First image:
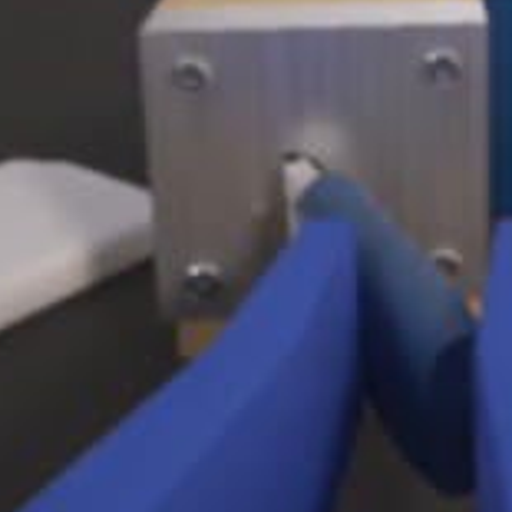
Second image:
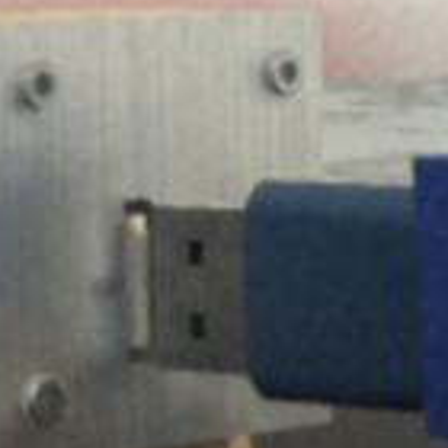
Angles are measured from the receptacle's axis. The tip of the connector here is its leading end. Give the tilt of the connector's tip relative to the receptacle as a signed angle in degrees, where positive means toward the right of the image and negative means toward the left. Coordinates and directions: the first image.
-21°
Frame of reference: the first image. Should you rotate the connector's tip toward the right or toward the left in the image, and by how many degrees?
Toward the right, 21°
